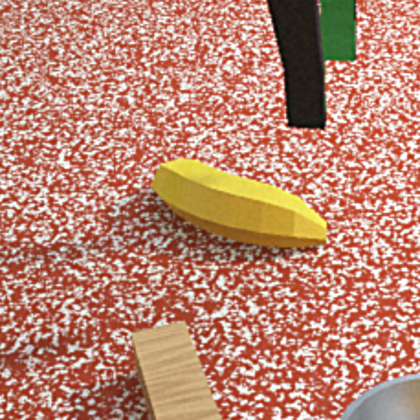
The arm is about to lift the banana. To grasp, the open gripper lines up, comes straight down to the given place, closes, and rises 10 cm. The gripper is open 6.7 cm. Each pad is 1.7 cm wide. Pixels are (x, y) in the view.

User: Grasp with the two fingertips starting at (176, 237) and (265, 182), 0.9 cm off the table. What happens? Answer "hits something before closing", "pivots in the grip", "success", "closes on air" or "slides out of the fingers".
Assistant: success
